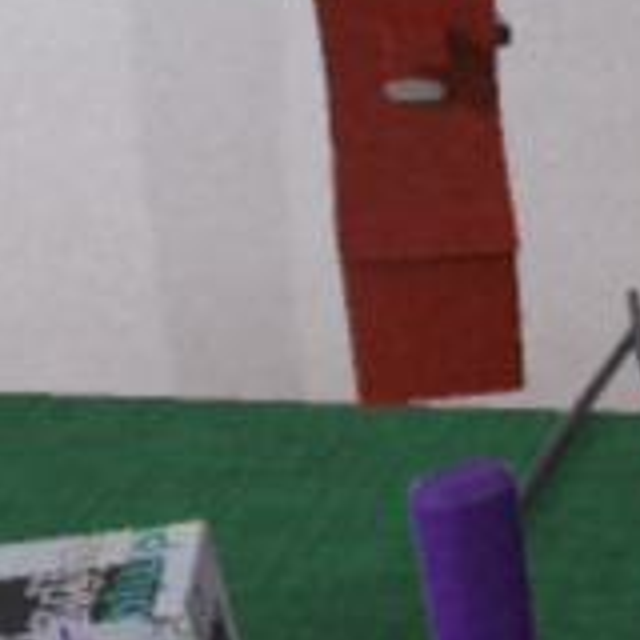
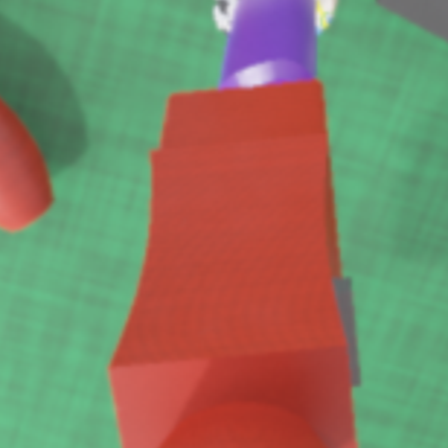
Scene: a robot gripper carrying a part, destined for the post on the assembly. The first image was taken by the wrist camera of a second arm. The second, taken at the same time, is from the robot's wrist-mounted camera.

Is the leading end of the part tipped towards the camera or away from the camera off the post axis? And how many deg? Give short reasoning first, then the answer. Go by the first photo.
Leading end at [437, 375]
30 mm back along its center line: [414, 141]
If it were straight, that would be at [403, 143]
The difference has a component of 0.9 px away from the camera
At about 2.17 px/mm, that's 0.9 / 2.17 = 0.4 mm
Its back end leans asin(0.4 / 30) = 1° that way, so its leading end points towards the camera
=> towards, 1°

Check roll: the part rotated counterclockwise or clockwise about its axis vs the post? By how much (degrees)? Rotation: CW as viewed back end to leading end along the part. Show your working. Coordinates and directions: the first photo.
Across its leading end, its midline runs from [355, 383] to [517, 368]
Matched to the post, that would run from [359, 392] to [511, 360]
So it's rolled about 16° clockwise
=> clockwise, 16°

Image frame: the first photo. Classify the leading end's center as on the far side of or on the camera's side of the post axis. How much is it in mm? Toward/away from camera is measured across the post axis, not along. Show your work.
The first photo: leading end at [437, 375], post at [461, 472]
The second photo: leading end at [251, 138], post at [265, 102]
Let g be the gap along the axis, d the offset away from the first photo's camera, and s the offset to the right in the first photo
s ≈ -1.2 mm
In the first photo it looks 12.7 mm out along the axis: 0.88 g + 0.47 d = 12.7
In the second photo it looks 4.9 mm out along the axis: 0.47 g - 0.87 d - 0.13 s = 4.9
Solving: g = 13.5 mm, d = 1.8 mm
=> far side, 1.8 mm

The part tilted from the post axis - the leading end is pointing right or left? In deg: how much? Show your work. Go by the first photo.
Leading end at [437, 375]
30 mm back along its center line: [414, 141]
If it were straight, that would be at [403, 143]
The difference has a component of 11.1 px right
At about 8.71 px/mm, that's 11.1 / 8.71 = 1.3 mm
Its back end leans asin(1.3 / 30) = 2° that way, so its leading end points left
=> left, 2°

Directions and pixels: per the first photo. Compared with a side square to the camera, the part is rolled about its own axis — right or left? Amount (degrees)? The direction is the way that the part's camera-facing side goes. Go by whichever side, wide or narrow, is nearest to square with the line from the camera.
right, 4°

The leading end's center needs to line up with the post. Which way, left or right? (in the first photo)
right

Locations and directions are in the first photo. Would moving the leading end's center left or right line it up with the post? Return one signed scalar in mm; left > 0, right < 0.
-1.2

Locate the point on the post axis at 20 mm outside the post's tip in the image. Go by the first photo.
[441, 333]

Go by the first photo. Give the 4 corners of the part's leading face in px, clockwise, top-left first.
[352, 360], [508, 346], [527, 392], [358, 409]

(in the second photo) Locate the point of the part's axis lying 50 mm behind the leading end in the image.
[242, 393]

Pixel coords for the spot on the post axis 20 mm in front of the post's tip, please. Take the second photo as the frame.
[258, 175]

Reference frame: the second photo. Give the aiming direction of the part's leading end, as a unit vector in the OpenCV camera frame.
[-0.02, -0.33, 0.94]

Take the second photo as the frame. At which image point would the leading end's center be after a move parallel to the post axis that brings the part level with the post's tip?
[256, 91]

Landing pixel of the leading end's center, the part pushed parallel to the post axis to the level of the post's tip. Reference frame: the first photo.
[451, 467]

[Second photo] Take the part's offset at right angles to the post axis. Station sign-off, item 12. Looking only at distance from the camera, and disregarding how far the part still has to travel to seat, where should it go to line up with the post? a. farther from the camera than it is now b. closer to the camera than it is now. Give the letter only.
a

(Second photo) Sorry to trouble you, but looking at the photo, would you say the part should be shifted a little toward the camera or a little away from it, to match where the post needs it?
away

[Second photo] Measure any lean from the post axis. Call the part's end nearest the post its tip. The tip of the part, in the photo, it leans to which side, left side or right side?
left

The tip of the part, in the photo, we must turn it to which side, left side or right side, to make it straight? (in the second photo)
right
